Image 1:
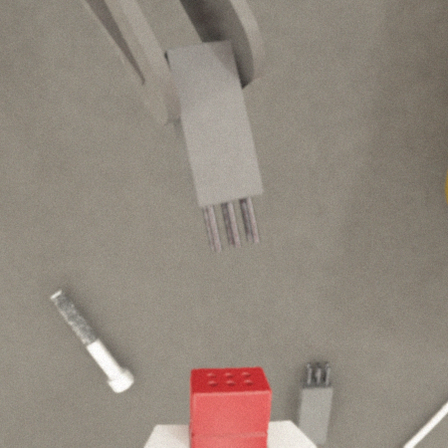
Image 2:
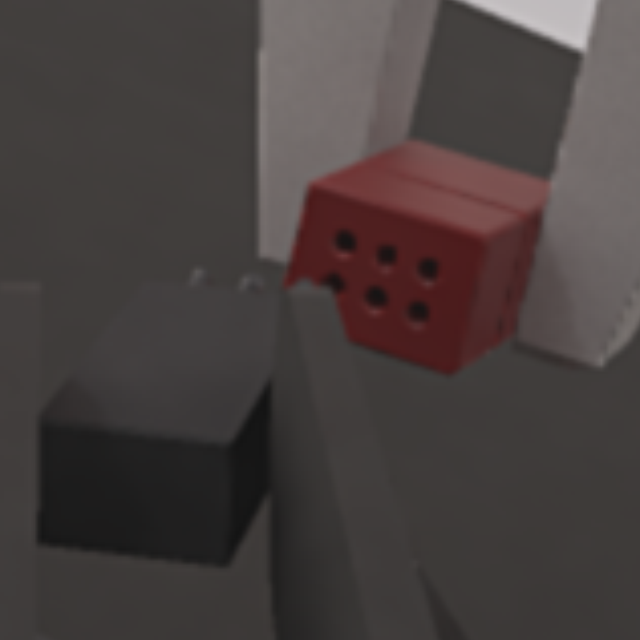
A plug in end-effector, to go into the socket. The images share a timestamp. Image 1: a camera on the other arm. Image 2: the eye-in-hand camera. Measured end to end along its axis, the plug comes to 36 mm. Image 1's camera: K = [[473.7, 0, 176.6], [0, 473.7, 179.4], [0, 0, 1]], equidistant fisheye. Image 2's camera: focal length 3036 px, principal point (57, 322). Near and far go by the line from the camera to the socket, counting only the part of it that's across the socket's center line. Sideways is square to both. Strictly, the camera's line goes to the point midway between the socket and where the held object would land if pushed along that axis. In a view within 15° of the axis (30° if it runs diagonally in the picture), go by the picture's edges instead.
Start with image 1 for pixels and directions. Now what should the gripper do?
Tilt the plug's rear end 12 degrees right, pivoting on its tip. Twist it 10 degrees clockwise, as seen from its rear end. Move the plug 3.2 mm away from the camera. Then slide it straight in.
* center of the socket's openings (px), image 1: (229, 379)
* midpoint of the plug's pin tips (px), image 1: (235, 245)
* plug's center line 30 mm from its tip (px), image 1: (200, 80)
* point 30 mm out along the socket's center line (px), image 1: (233, 232)
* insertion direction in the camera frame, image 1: [0.00, 1.00, 0.05]
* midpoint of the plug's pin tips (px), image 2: (253, 307)
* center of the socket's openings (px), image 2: (380, 278)
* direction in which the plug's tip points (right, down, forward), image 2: [0.25, -0.30, 0.92]
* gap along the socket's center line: 28.0 mm
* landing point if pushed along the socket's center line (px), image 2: (390, 238)
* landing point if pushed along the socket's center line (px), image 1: (231, 387)
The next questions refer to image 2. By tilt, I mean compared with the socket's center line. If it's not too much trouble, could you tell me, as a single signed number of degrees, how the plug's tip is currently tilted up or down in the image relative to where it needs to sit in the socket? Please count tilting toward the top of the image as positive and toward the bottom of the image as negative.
+11°
